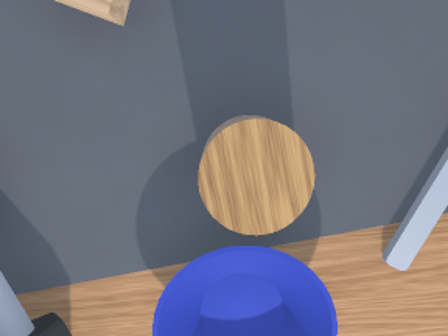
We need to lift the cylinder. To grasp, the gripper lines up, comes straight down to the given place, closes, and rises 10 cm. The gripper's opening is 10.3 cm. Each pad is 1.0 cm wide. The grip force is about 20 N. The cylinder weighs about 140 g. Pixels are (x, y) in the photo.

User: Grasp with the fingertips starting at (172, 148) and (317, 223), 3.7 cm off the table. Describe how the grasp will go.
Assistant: It's held firmly, and lifts cleanly.
